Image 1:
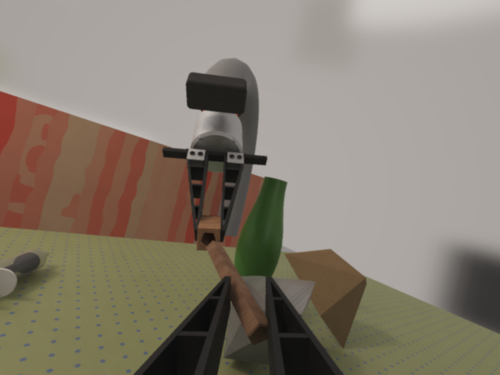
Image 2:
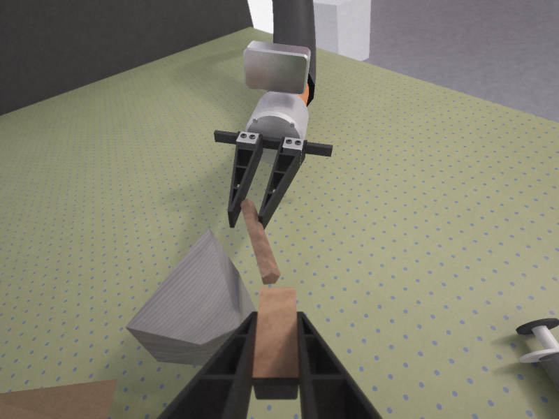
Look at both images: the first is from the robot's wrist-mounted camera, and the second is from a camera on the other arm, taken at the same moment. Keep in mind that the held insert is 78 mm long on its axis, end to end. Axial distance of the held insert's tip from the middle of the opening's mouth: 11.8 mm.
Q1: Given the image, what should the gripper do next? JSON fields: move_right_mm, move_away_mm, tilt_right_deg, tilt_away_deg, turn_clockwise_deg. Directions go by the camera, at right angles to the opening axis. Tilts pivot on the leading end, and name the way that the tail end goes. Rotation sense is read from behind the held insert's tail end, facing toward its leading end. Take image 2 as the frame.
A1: {"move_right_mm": 4.0, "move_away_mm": -1.6, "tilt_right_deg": 16, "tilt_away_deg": -8, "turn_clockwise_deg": -25}
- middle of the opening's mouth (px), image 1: (208, 239)
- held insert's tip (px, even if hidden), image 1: (213, 247)
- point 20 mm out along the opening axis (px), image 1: (206, 249)
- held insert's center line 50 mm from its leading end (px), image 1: (237, 291)
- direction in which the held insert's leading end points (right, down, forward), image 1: [-0.40, -0.24, 0.89]
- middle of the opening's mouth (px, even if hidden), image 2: (278, 297)
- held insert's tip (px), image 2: (270, 278)
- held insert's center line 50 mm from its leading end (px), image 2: (253, 225)
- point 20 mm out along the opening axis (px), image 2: (278, 264)
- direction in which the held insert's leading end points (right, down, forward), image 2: [0.28, 0.52, -0.81]
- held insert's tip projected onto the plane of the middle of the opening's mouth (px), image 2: (270, 298)
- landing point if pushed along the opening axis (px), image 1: (213, 241)
